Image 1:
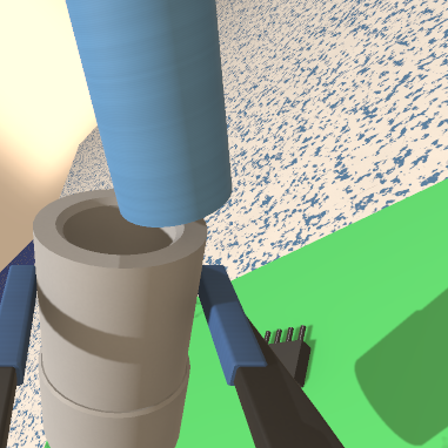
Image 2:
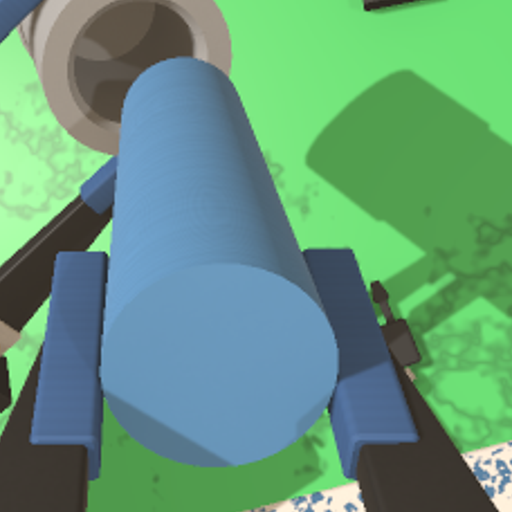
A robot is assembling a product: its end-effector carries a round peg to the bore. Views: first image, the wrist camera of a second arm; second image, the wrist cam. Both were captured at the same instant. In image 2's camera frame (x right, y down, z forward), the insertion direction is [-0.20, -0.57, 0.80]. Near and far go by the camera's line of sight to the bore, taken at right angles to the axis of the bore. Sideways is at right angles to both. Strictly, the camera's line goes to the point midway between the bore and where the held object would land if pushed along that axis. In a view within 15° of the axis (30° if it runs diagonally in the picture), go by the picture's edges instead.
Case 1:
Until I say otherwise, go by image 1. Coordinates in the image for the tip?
(173, 196)
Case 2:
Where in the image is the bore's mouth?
(119, 222)
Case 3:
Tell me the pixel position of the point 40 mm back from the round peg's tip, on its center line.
(143, 24)
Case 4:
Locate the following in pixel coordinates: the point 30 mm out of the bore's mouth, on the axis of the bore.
(124, 103)
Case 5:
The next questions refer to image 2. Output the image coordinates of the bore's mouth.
(138, 68)
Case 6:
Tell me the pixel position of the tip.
(182, 118)
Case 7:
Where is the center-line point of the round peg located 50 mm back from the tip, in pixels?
(192, 190)
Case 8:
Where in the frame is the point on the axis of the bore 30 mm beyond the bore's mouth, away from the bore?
(169, 120)
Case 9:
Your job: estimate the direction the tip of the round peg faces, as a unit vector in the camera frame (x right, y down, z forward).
[0.02, -0.45, 0.89]
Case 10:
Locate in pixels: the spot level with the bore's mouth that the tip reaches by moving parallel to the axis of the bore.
(174, 105)
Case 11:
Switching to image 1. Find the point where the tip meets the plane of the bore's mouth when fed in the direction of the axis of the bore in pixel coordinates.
(170, 222)
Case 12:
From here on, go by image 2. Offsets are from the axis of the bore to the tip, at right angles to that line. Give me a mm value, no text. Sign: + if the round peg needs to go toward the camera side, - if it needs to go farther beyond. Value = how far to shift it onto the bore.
13.3
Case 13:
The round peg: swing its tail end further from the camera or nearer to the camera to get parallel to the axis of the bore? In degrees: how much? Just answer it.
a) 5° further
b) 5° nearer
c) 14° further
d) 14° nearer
c
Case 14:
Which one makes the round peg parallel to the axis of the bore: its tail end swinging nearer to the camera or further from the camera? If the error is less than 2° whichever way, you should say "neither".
Further
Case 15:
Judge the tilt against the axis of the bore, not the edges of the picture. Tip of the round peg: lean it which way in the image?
Left
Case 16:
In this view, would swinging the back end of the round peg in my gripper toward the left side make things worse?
Yes
